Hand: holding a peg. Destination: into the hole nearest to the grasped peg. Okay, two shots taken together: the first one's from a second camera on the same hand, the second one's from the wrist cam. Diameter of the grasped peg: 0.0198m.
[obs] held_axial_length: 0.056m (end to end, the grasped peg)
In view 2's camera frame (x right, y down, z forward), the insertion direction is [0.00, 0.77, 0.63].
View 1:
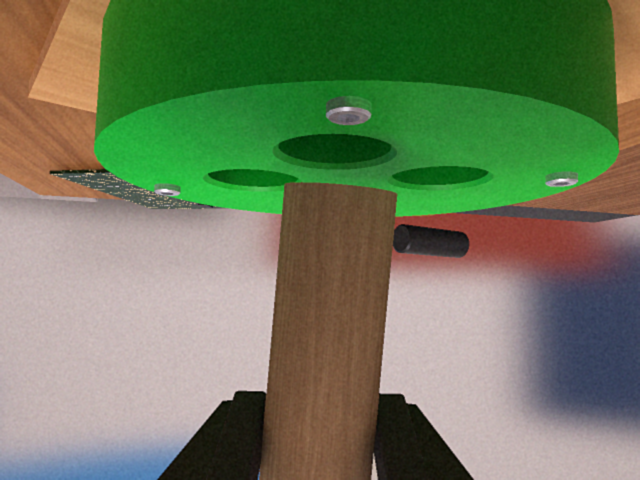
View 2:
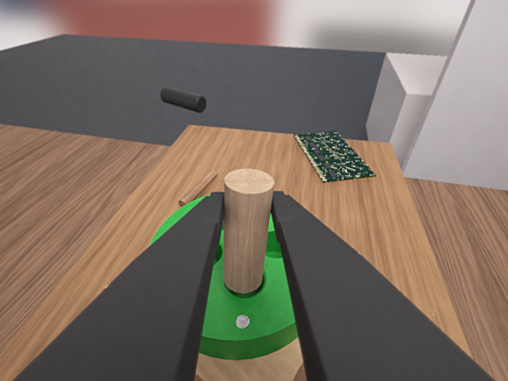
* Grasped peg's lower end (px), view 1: [340, 189]
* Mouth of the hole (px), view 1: [334, 154]
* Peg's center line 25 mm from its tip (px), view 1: [328, 330]
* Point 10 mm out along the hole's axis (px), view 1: [333, 207]
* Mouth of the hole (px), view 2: [245, 278]
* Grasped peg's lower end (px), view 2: [242, 276]
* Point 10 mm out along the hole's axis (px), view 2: [244, 267]
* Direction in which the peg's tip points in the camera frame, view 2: [-0.07, 0.85, 0.53]
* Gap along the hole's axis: 7.6 mm
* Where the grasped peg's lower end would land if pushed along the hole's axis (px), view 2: [243, 285]
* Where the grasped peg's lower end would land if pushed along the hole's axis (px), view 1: [341, 147]

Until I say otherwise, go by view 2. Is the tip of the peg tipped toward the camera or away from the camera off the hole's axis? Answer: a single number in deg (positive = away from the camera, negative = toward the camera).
-7

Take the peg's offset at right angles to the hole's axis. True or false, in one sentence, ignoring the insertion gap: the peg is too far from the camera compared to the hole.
False, it is not too far from the camera.

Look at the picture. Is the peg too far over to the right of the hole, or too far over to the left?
left

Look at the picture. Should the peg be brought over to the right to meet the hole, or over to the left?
right
